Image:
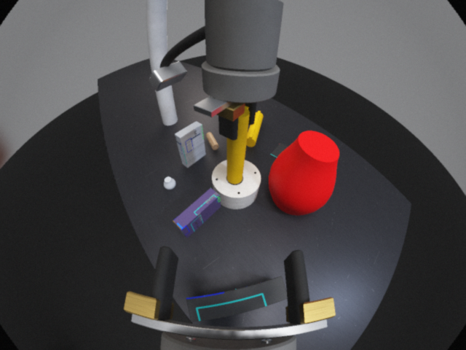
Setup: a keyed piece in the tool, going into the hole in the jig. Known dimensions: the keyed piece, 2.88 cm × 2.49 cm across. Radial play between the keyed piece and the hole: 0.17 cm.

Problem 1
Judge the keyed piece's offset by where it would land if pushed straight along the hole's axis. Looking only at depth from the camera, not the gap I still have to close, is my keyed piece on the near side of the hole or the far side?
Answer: It's on the near side.
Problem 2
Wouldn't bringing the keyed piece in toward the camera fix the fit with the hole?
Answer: No
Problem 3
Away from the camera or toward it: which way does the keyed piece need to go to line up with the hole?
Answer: away
